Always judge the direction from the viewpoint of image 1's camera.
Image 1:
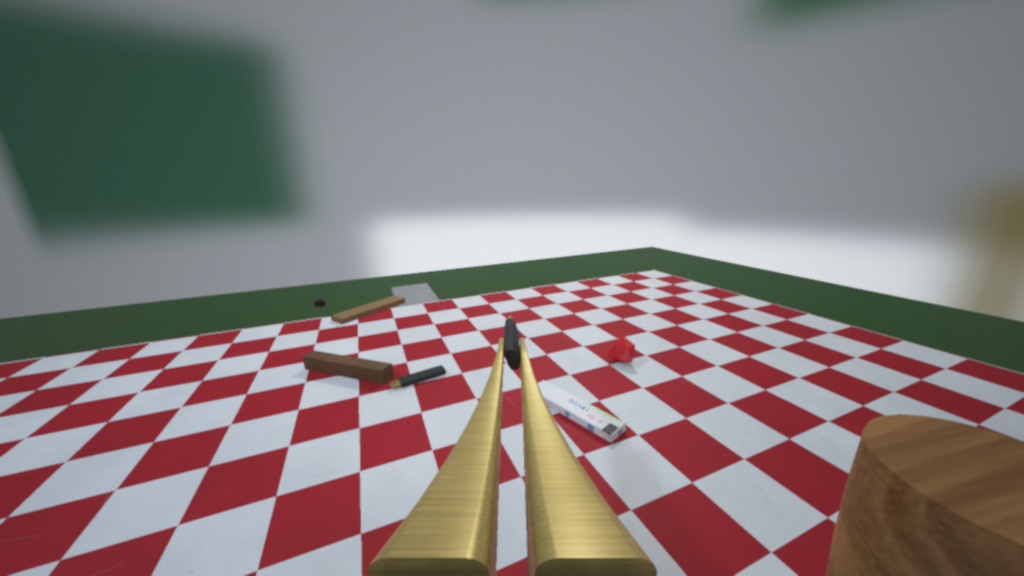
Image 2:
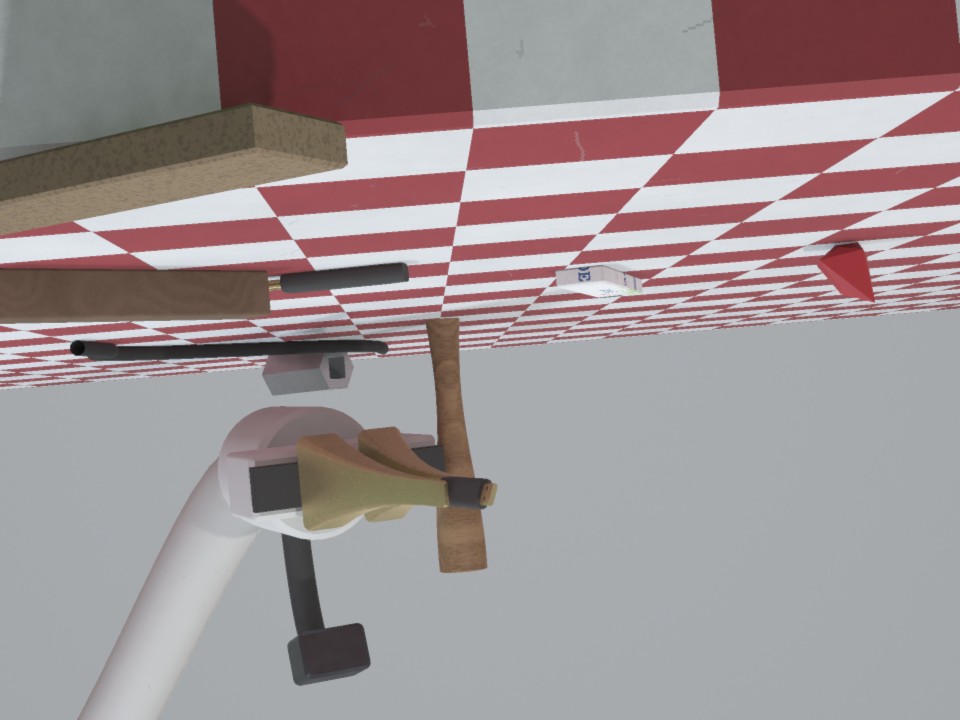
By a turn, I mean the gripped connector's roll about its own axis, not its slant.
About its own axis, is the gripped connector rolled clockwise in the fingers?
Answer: no
